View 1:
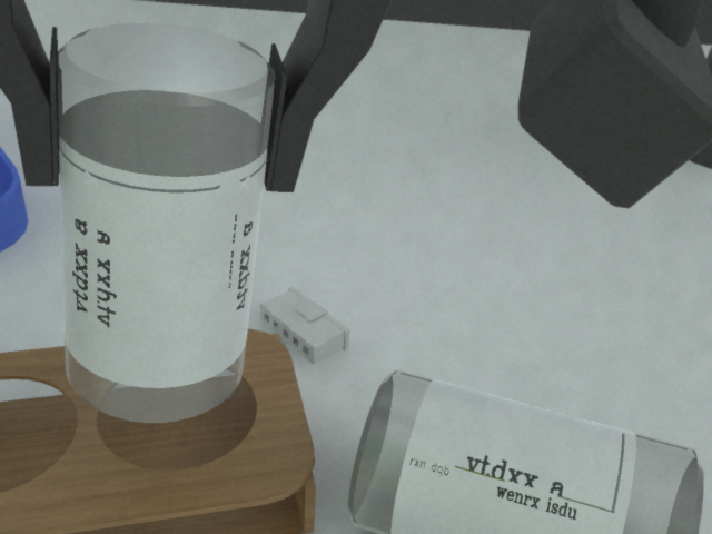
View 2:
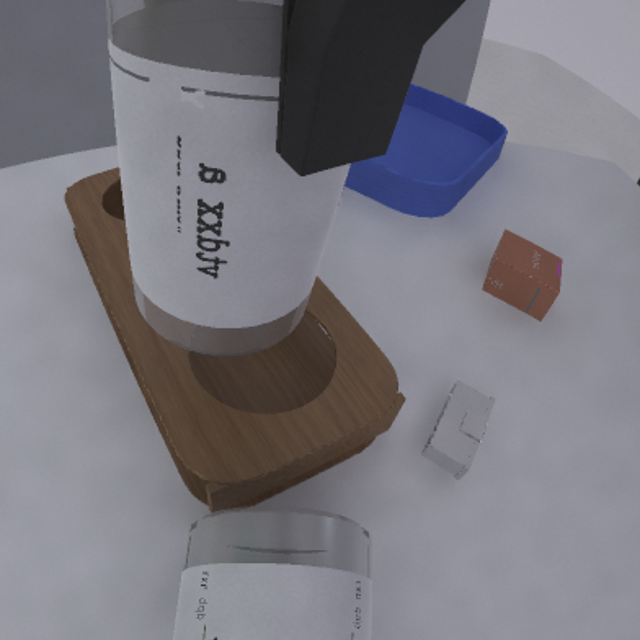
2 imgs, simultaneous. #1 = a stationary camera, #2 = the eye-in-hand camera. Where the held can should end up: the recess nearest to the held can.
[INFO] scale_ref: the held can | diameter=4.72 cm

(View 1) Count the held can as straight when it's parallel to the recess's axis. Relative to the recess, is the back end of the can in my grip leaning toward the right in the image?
Yes
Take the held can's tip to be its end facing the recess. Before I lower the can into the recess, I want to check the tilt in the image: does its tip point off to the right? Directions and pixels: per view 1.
No
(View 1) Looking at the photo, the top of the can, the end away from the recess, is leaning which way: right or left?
right
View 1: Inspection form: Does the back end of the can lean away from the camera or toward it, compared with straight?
The back end leans 2° away from the camera.
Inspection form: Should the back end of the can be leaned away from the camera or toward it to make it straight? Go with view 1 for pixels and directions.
The back end should be leaned 2° toward the camera.
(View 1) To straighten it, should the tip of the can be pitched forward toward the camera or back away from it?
The tip should be pitched back away from the camera.
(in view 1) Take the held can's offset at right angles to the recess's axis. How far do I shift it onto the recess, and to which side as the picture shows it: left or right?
5 mm to the right
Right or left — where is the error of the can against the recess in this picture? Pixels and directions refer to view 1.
Left
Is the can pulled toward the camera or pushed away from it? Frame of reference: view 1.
pulled
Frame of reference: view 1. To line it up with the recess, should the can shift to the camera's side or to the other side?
the other side
